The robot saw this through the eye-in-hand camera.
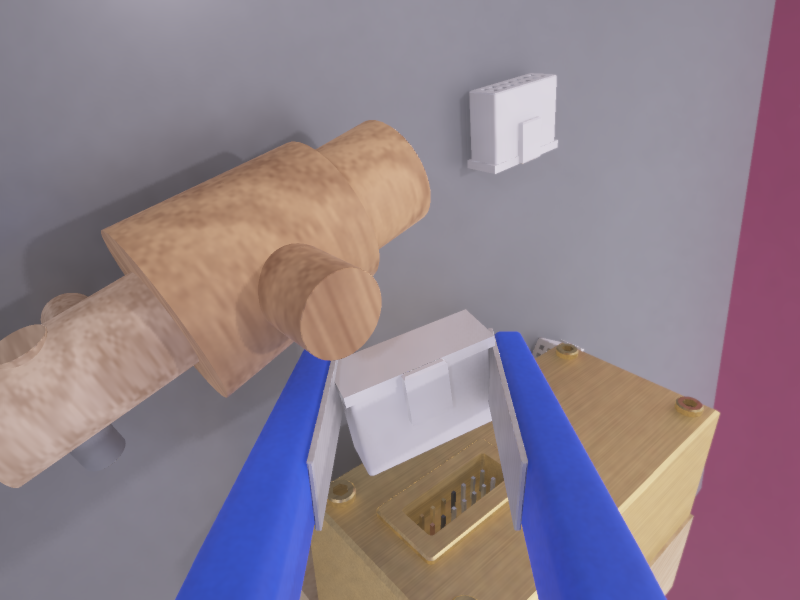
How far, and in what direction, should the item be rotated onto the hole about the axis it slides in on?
17 degrees counterclockwise
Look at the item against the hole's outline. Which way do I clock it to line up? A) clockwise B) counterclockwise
B
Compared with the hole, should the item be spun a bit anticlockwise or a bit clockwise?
anticlockwise
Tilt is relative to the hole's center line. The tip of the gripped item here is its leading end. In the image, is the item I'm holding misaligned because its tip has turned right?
Yes
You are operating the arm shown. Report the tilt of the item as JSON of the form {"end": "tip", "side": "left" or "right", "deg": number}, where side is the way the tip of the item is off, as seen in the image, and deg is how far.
{"end": "tip", "side": "right", "deg": 7}
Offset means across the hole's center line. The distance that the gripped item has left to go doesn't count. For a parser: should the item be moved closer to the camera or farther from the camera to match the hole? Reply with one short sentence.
It should be moved farther from the camera.
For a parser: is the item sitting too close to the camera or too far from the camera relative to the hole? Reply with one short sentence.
It is too close to the camera.
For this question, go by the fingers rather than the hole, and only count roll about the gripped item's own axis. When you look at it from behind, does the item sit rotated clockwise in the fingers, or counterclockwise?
counterclockwise
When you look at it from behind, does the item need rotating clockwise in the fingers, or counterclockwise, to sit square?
clockwise
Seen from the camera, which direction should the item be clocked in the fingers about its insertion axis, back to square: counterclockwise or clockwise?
clockwise
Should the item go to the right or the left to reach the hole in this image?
The right
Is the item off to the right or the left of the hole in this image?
The left
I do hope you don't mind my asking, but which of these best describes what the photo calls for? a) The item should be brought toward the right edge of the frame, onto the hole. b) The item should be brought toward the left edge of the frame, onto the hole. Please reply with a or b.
a
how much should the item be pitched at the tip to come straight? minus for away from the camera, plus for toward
+7°
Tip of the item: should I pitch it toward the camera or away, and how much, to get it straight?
Toward, 7°
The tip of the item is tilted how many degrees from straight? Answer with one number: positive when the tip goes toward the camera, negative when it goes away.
-7°
